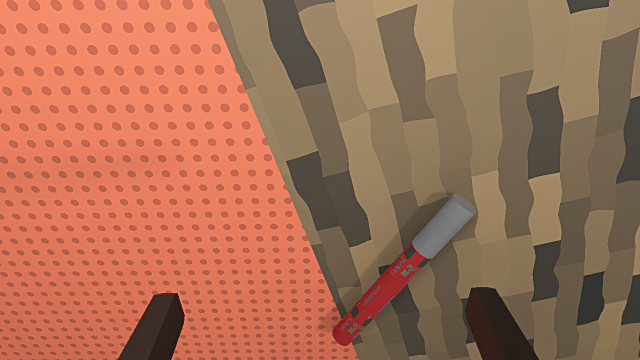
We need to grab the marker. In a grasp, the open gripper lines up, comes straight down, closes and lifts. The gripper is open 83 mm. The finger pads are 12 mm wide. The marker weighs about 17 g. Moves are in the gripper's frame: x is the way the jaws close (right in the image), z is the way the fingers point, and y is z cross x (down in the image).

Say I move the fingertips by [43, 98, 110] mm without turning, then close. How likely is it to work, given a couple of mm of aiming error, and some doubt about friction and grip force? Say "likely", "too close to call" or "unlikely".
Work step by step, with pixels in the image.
Open fingertips: [326, 269] and [449, 267]
Their height above the table: 4 mm
Way in: clear.
The fingers overlap it by 12 mm from their tips.
Width at the pads: 23 mm
Once gripped, the pads press on it head-on.
Weight: about 17 g
Center of mass: [395, 277], 5 mm horizontally from the middle of where it's gripped
The pads can hold that.
Answer: likely

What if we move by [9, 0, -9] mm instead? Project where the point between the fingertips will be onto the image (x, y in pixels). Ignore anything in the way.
[360, 329]

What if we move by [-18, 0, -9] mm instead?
[257, 331]
